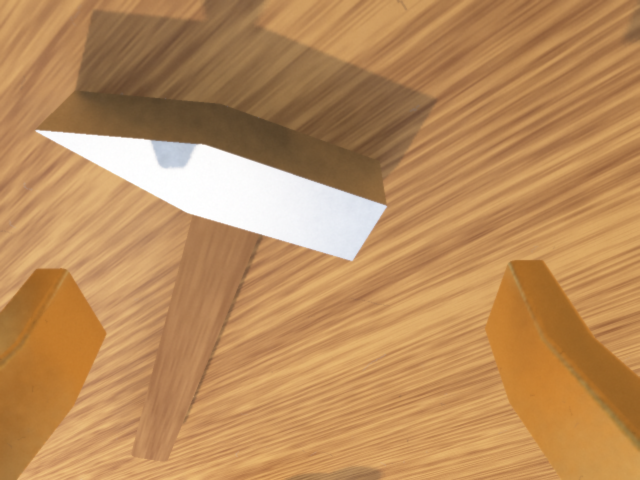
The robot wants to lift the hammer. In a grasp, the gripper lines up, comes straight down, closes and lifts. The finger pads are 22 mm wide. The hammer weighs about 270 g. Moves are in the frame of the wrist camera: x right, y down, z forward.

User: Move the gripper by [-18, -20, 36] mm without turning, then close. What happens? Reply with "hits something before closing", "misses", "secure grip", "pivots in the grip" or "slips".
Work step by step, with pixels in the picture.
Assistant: Open fingertips: [90, 218] and [382, 212]
Their height above the table: 11 mm
Way in: clear.
The fingers overlap it by 10 mm from their tips.
Width at the pads: 56 mm
Once gripped, the pads press on it about 15° from head-on.
Weight: about 270 g
Center of mass: [240, 208], 11 mm horizontally from the middle of where it's gripped
The pads can hold that.
Answer: secure grip

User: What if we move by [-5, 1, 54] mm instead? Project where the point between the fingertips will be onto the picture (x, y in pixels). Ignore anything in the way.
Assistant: [284, 281]

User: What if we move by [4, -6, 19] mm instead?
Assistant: [311, 267]
